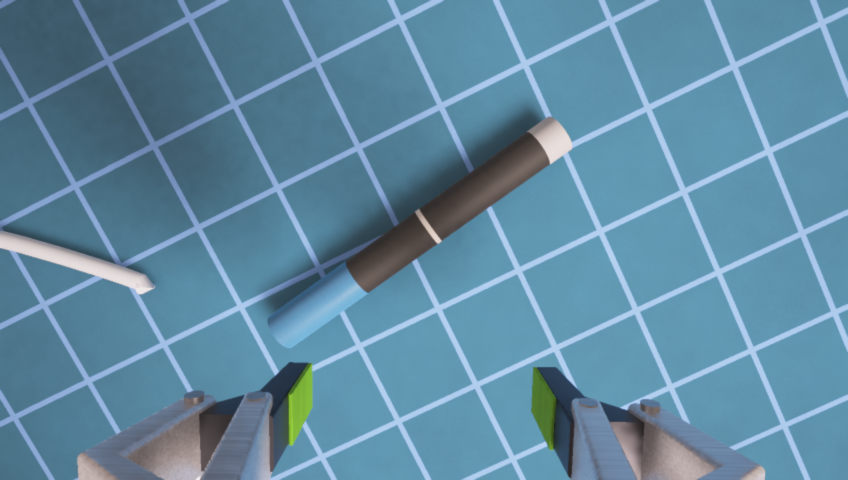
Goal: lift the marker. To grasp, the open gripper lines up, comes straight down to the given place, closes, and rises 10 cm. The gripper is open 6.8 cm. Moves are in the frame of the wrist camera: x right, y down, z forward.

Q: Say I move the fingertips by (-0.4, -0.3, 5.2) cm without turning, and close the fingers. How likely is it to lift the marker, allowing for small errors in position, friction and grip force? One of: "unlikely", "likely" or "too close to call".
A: unlikely

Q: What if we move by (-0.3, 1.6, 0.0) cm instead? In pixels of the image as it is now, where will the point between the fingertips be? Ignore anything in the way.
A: (412, 439)

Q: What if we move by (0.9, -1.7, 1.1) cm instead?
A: (450, 326)

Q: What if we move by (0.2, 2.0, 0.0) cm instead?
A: (430, 452)

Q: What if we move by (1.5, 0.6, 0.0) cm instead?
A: (469, 407)

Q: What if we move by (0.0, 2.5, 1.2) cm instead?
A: (422, 451)

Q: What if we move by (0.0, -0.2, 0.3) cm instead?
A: (422, 376)
